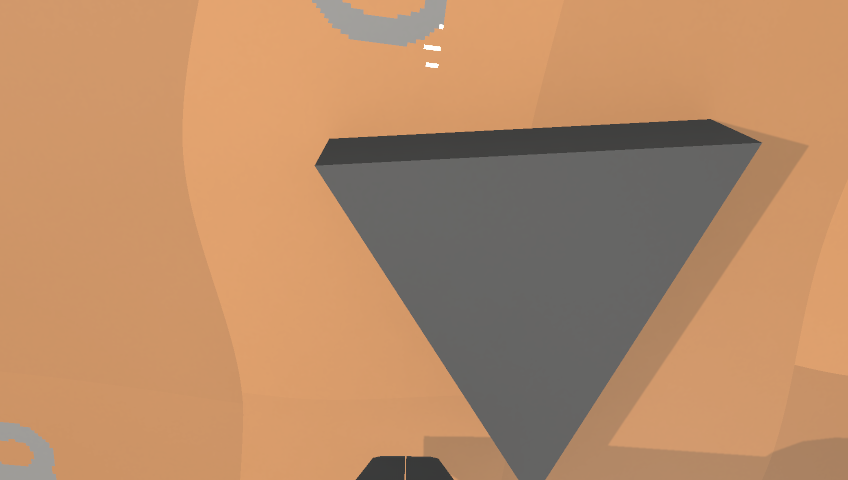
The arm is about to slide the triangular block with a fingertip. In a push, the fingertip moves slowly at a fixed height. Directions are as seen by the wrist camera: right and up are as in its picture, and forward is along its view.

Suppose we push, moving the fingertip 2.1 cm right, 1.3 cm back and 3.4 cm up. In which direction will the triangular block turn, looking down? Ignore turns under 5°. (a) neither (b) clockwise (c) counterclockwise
c

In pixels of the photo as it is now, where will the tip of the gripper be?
(552, 260)

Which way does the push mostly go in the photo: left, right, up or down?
up

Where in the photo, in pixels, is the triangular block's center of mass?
(526, 265)
